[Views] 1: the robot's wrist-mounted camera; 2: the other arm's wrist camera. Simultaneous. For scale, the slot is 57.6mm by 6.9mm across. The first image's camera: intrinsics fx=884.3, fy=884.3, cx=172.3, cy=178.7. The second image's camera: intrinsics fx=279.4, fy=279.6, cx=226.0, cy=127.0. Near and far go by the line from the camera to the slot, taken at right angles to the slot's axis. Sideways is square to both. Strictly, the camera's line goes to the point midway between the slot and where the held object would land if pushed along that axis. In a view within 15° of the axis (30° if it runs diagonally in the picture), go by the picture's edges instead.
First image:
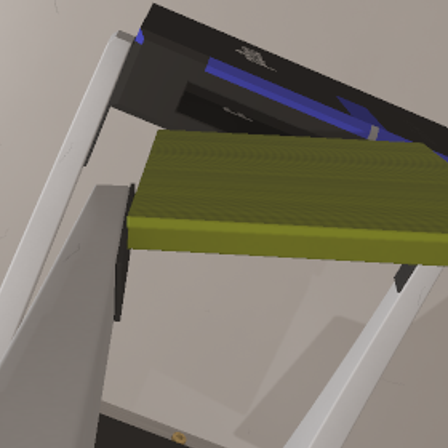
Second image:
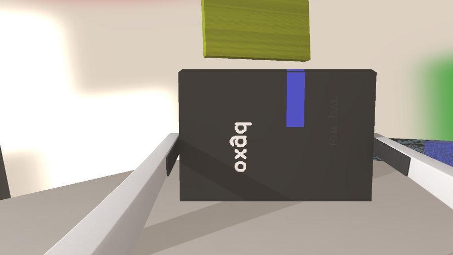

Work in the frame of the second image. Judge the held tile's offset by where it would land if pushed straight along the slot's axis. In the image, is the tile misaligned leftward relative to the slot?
Yes
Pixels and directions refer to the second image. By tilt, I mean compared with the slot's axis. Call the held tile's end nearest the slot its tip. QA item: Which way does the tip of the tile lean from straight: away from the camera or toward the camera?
The tip leans 2.6° toward the camera.
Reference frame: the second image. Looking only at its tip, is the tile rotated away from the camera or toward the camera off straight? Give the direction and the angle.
Toward the camera, 2.6°
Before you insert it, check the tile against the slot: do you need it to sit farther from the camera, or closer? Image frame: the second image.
Farther
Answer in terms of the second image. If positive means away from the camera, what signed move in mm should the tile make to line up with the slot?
+0.6 mm
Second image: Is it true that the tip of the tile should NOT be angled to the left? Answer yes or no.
no
